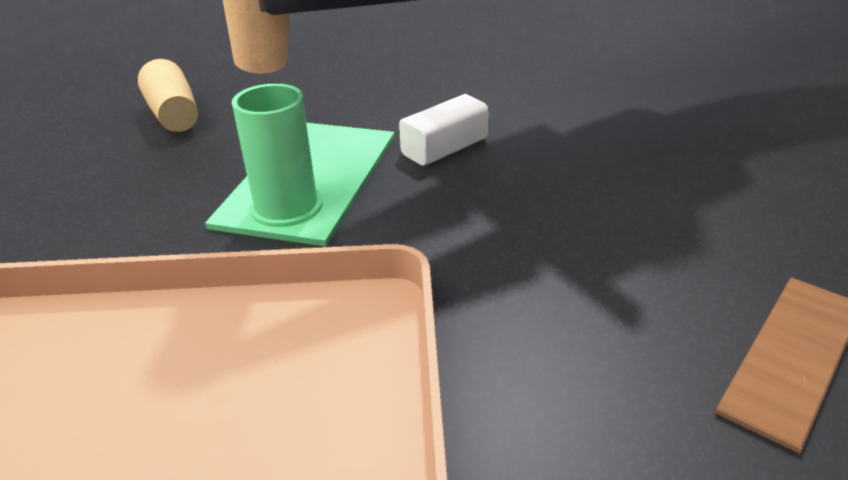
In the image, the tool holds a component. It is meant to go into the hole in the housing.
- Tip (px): [260, 60]
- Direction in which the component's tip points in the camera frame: [-0.10, 0.73, 0.68]

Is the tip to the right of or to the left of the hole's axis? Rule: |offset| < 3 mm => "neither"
neither

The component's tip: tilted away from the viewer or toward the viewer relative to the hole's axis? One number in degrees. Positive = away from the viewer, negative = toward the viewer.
+8.0

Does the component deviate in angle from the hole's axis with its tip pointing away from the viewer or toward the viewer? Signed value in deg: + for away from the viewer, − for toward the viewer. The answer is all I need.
+8.0
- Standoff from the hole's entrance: 15.0 mm
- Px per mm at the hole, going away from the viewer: 1.1
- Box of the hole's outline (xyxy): [236, 85, 298, 112]
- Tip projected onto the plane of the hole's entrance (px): [267, 98]
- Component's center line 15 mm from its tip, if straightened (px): [253, 18]
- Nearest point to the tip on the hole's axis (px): [260, 59]
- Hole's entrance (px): [267, 98]
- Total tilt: 9.9°
